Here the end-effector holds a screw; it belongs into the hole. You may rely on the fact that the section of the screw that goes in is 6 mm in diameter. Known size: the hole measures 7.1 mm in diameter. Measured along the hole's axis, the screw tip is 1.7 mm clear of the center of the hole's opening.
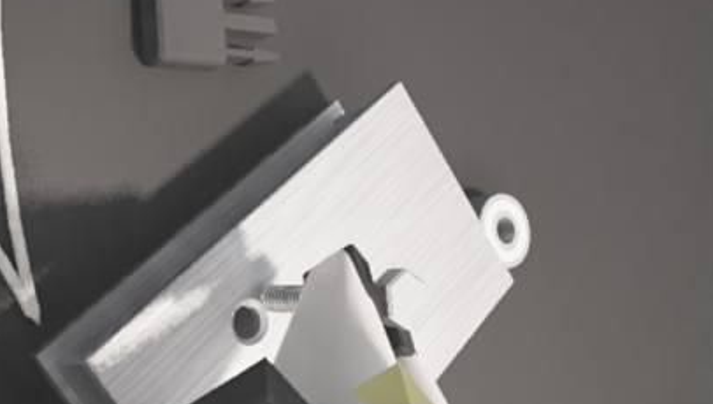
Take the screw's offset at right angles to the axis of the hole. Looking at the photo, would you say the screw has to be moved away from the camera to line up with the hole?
No
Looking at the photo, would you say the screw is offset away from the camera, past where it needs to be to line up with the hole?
Yes
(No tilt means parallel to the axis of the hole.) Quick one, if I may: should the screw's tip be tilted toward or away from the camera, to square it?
Away
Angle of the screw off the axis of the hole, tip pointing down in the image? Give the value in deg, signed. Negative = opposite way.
-1
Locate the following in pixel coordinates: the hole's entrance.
(250, 322)
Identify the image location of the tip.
(271, 298)
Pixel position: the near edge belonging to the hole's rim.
(235, 322)
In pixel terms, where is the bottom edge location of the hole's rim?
(250, 339)
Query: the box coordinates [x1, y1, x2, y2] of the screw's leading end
[260, 284, 282, 312]
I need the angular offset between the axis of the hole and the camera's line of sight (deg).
34
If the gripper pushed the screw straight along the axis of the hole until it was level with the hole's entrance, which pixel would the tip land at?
(266, 299)
